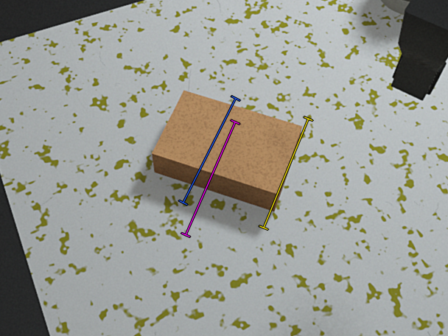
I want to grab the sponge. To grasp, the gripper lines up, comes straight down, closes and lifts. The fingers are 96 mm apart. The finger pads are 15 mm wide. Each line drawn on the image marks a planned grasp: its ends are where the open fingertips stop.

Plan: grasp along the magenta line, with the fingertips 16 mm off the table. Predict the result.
A finger hits the sponge on the way in.
